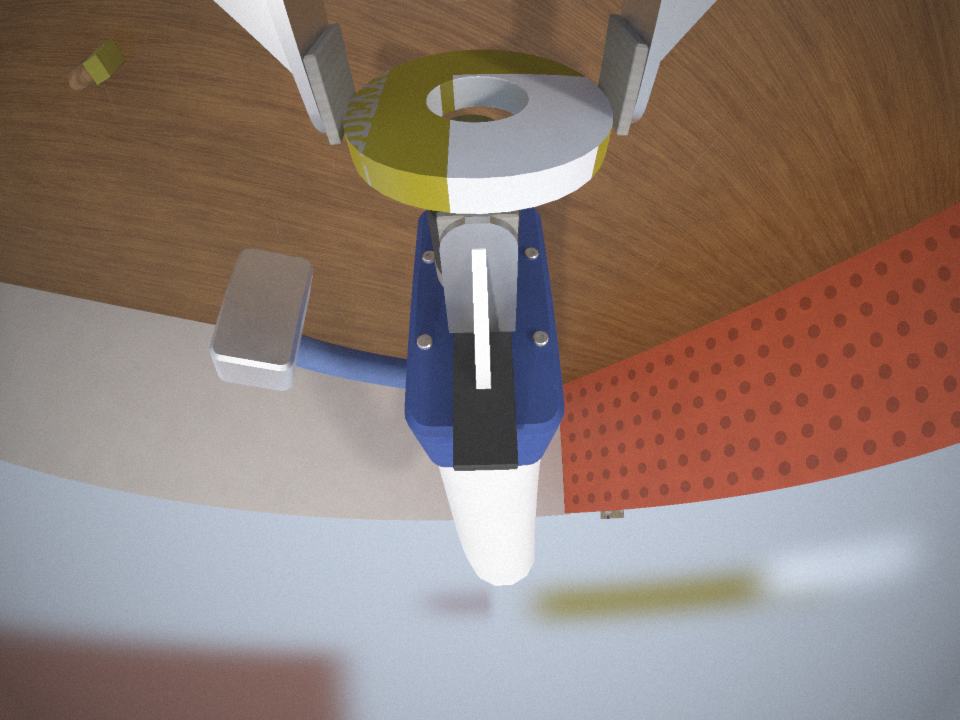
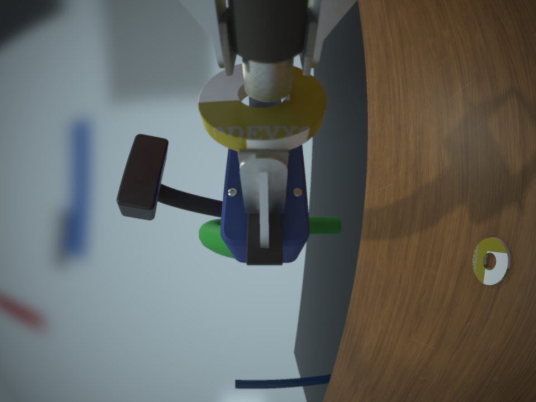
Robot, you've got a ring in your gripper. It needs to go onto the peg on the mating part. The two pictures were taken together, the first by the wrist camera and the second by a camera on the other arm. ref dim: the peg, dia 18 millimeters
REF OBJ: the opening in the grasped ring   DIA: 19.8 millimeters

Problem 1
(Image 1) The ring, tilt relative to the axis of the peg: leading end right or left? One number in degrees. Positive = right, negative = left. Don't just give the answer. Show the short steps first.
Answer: Leading end at [478, 129]
10 mm back along its center line: [477, 87]
If it were straight, that would be at [476, 87]
The difference has a component of 0.3 px right
At about 5.27 px/mm, that's 0.3 / 5.27 = 0.1 mm
Its tail end leans asin(0.1 / 10) = 1° that way, so its leading end points left
=> -1
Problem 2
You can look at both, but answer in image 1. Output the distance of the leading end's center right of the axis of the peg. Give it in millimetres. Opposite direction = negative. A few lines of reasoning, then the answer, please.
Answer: Leading end at [478, 129], peg at [469, 130]
Gap along the axis ≈ 1.8 mm
Pushed straight on, it lands at [478, 136]
Its miss has a component of 8.7 px right
Scale that way ≈ 4.77 px/mm
Offset = 8.7 / 4.77 = 1.8 mm
=> 1.8
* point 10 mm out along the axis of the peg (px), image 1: [467, 90]
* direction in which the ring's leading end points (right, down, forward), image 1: [0.02, 0.43, 0.90]
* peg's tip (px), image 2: [267, 91]
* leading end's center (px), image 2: [262, 92]
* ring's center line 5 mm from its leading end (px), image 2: [262, 101]
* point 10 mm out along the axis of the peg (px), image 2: [267, 109]
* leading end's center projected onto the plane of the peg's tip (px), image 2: [262, 88]
